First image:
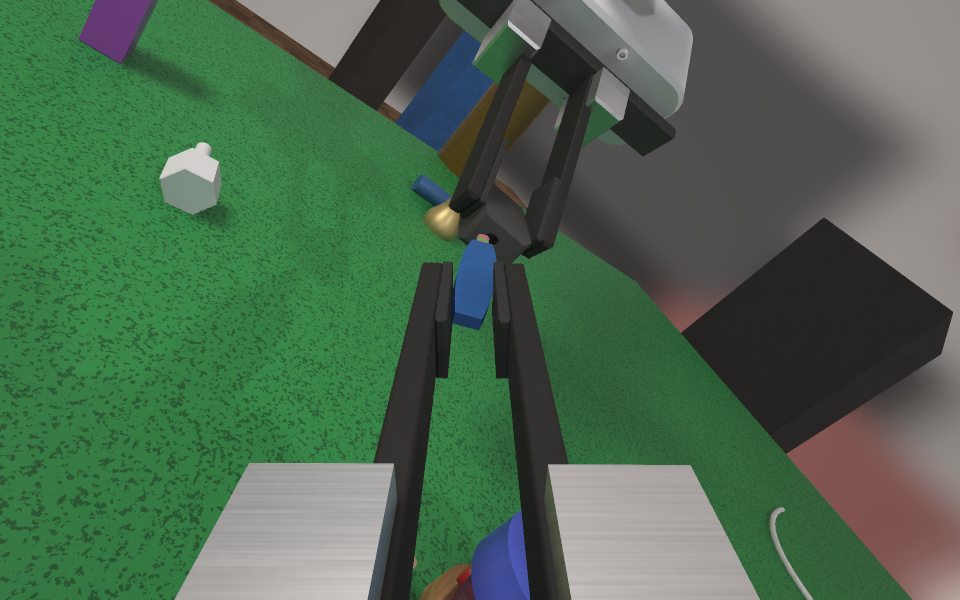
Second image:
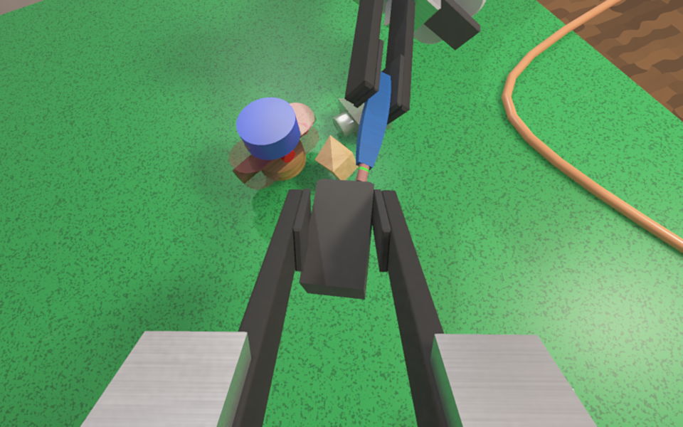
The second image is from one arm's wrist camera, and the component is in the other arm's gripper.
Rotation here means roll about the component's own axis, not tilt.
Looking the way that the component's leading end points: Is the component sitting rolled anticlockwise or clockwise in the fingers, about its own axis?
Clockwise
